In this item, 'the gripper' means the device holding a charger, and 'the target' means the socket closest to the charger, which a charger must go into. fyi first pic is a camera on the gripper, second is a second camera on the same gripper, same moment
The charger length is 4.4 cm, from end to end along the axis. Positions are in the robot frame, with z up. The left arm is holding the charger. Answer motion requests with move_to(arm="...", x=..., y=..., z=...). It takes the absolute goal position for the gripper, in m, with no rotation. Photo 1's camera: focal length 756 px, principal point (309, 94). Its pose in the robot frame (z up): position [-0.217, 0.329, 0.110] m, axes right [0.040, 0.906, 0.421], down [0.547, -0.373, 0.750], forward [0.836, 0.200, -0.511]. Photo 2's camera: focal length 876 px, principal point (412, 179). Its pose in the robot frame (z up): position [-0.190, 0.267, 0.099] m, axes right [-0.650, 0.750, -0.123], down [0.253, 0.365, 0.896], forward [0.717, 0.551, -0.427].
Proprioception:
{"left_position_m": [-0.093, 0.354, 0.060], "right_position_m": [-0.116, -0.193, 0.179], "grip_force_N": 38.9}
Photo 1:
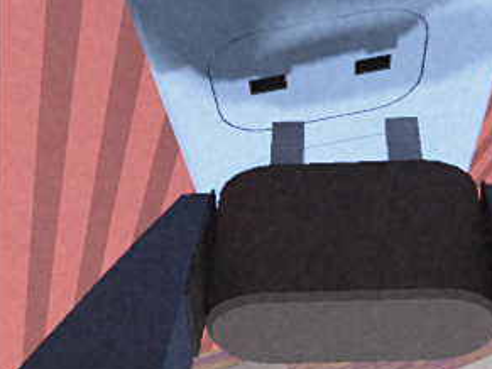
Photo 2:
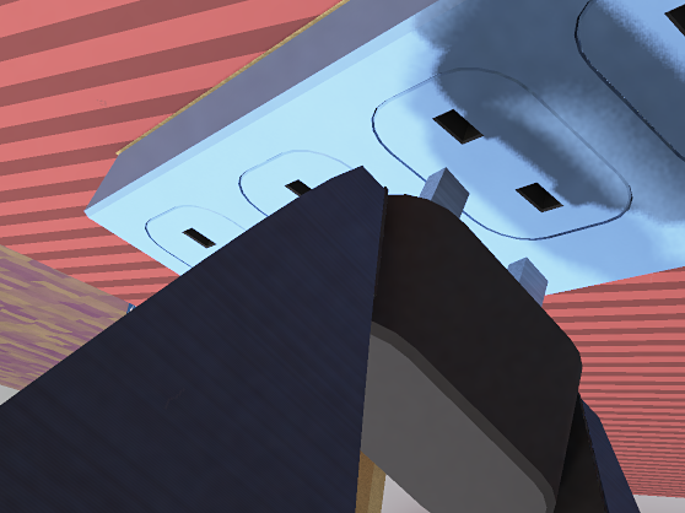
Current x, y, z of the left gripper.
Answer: [-0.093, 0.354, 0.060]

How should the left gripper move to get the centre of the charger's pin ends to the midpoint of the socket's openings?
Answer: move_to(arm="left", x=-0.093, y=0.355, z=0.047)
